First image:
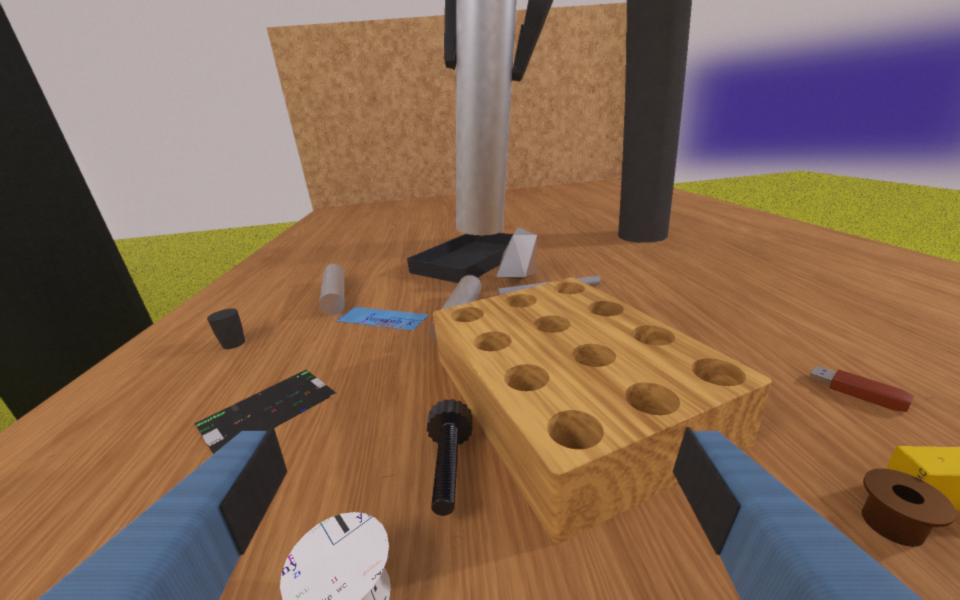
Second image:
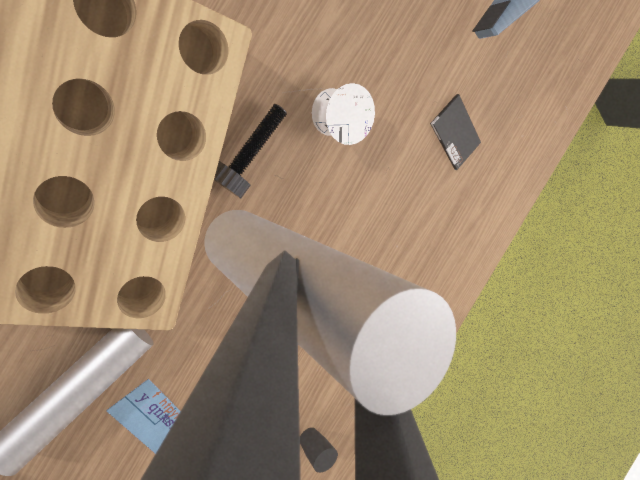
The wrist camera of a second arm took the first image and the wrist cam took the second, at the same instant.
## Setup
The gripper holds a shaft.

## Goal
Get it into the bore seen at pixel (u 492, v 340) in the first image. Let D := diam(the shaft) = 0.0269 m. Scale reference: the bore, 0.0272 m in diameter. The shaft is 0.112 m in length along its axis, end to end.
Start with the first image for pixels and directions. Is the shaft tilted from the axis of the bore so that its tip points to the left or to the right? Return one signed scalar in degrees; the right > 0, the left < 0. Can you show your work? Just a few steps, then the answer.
Tip at (479, 227)
50 mm back along its center line: (482, 132)
If it were straight, that would be at (471, 132)
The difference has a component of 10.5 px to the right
At about 1.94 px/mm, that's 10.5 / 1.94 = 5.4 mm
Its tail end leans asin(5.4 / 50) = 6° that way, so its tip points to the left
So: -6

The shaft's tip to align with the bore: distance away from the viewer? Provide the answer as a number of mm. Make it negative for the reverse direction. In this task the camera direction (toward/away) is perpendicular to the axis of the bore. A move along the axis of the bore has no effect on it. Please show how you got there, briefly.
The first image: tip at (479, 227), bore at (492, 340)
The second image: tip at (236, 241), bore at (161, 219)
Let g be the gap along the axis, d the offset away from the first image's camera, and s the offset to the right in the first image
s ≈ -2.5 mm
In the first image it looks 64.7 mm out along the axis: 0.86 g + 0.51 d = 64.7
In the second image it looks 18.0 mm across the axis (right is positive): -0.95 d - 0.31 s = 18.0
Solving: g = 86.0 mm, d = -18.1 mm
So: 18.1

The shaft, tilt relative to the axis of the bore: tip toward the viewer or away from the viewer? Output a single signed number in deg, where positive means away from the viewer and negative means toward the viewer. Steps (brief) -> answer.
If it were straight, the shaft would be seen about 76° from end-on
It's seen about 73° from end-on
Its tail end leans 76 - 73 = 3° toward the viewer, so its tip points away from the viewer
So: 3

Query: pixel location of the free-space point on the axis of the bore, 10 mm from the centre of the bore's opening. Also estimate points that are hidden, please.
(491, 328)

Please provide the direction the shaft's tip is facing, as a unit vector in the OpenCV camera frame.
[-0.03, 0.89, 0.46]

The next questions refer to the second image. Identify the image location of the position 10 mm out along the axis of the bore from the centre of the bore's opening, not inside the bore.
(165, 224)

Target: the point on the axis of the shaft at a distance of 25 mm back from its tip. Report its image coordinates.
(256, 254)

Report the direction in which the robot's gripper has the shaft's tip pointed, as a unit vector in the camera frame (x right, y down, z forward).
[-0.47, -0.20, 0.86]

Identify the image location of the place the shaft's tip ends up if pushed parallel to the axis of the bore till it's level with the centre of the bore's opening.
(183, 196)

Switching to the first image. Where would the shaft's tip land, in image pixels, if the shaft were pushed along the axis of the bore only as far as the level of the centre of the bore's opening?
(489, 355)

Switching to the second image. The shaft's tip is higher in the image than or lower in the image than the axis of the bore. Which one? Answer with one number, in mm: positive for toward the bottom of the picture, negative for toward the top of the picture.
-11.7
